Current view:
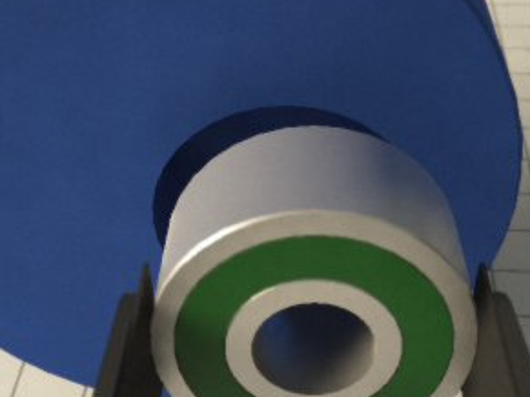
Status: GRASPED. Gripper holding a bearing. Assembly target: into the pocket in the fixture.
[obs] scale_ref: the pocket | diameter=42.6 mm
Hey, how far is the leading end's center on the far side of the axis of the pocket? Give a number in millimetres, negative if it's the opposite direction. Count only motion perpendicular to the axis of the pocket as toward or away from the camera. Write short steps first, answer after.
Leading end at [311, 258], pocket at [286, 222]
Gap along the axis ≈ 12.8 mm
Pushed straight in, it lands at [310, 202]
Its miss has a component of 19.9 px to the near side
Scale that way ≈ 4.97 px/mm
Offset = 19.9 / 4.97 = 4.0 mm
Final answer: -4.0
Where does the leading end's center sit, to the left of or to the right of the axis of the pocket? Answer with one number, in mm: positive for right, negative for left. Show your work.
Leading end at [311, 258], pocket at [286, 222]
Gap along the axis ≈ 12.8 mm
Pushed straight in, it lands at [310, 202]
Its miss has a component of 23.5 px right
Scale that way ≈ 6.36 px/mm
Offset = 23.5 / 6.36 = 3.7 mm
Final answer: 3.7
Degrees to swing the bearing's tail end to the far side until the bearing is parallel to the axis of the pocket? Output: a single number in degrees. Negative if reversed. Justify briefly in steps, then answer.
If it were straight, the bearing would be seen about 43° from end-on
It's seen about 36° from end-on
Its tail end leans 43 - 36 = 7° to the near side, so its leading end points to the far side
Final answer: 7
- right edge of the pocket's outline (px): [420, 221]
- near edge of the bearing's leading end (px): [312, 126]
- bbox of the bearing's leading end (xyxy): [166, 127, 456, 363]
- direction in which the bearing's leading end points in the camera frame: [0.01, -0.67, 0.74]
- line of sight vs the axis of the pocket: 40 degrees
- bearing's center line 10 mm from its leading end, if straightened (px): [312, 308]
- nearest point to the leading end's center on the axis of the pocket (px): [286, 279]
